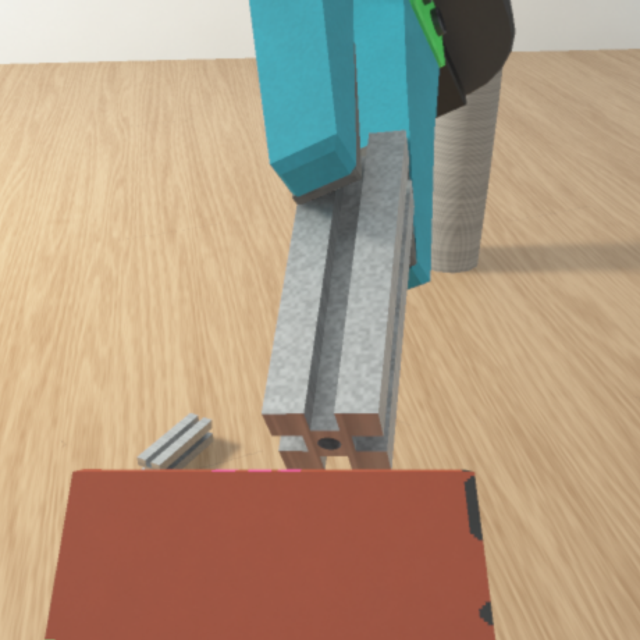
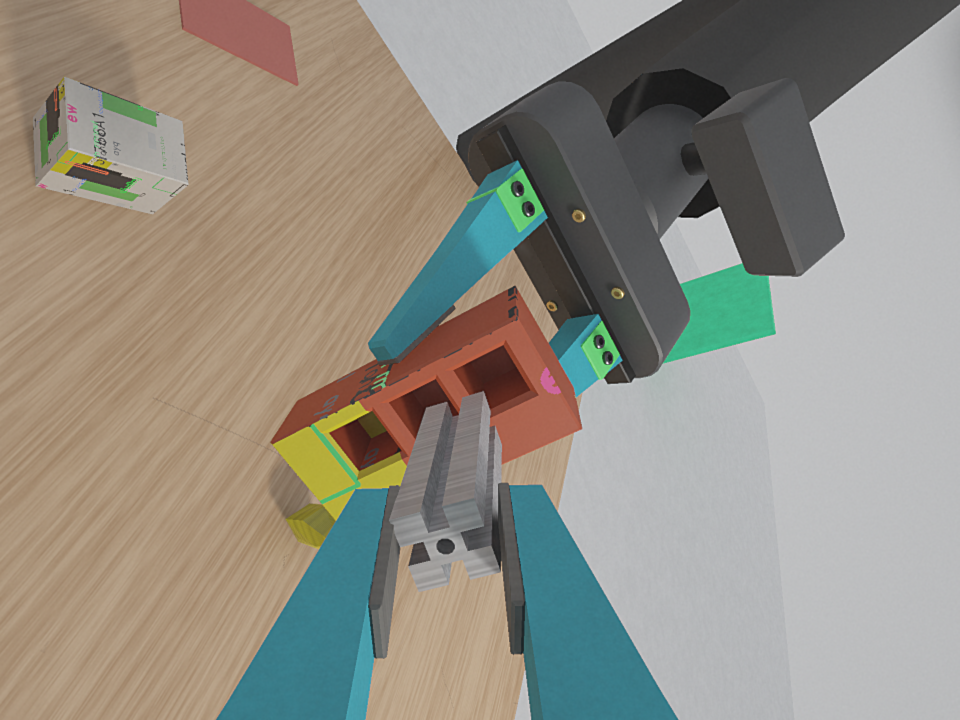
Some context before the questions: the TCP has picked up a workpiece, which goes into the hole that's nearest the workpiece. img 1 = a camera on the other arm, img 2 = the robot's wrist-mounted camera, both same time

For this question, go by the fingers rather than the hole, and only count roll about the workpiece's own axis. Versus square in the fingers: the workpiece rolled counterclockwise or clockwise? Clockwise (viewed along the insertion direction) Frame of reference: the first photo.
Counterclockwise
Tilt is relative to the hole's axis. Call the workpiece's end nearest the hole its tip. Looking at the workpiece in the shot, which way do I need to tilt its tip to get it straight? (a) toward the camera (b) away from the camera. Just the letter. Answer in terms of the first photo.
a
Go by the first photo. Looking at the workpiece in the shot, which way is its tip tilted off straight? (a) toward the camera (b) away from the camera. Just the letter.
b
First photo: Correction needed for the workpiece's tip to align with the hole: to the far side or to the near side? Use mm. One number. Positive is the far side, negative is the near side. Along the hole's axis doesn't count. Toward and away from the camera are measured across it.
-7
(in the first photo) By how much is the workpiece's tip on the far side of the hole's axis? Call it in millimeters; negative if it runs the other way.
+7
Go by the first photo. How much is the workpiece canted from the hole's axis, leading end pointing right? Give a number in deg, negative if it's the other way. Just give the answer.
-7
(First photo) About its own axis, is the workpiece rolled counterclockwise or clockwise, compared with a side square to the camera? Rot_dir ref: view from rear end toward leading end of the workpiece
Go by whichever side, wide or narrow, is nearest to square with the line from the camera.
Clockwise
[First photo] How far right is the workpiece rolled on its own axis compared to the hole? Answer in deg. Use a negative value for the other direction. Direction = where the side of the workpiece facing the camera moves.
-12
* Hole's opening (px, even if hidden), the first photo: (328,536)
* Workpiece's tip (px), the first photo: (329,443)
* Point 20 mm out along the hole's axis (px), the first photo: (326,396)
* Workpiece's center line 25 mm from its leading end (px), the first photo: (347,296)
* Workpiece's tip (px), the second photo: (464,426)
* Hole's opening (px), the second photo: (491,383)
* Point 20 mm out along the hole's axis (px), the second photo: (490,421)
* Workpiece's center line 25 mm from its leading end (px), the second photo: (456,474)
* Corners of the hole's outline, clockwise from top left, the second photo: (452,372), (503,347), (530,393), (481,416)
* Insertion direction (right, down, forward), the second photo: [0.06, -0.43, 0.90]
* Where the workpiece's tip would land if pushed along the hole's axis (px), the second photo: (468,392)
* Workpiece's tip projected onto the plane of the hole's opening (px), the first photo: (331,563)
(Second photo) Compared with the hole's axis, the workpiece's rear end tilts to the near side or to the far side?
Near side
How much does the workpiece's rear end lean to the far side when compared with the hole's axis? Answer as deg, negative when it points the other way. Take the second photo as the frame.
-8
